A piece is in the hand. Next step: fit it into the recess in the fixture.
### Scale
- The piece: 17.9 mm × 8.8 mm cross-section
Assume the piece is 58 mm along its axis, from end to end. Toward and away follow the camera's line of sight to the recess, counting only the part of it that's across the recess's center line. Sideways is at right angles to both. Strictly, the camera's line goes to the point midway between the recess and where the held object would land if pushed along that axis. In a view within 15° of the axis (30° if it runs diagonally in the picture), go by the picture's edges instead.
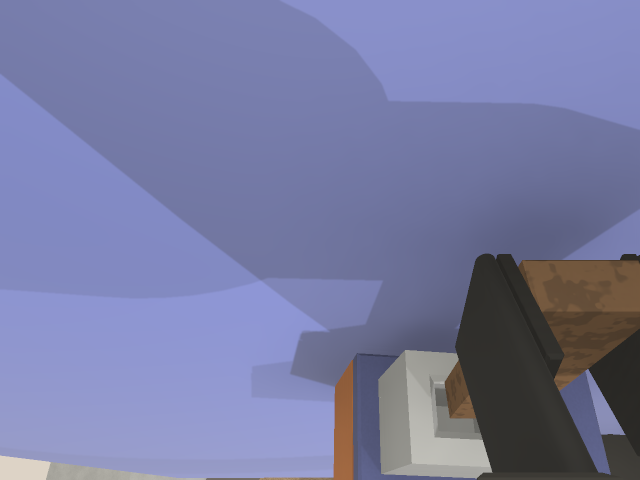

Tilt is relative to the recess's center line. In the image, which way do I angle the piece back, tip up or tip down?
Tip up
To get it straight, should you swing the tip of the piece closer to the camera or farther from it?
closer
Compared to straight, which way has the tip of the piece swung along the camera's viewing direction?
Away from the camera
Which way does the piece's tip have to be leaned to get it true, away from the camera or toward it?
Toward
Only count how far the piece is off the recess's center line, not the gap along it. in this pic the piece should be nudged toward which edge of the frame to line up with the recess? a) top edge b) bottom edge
b
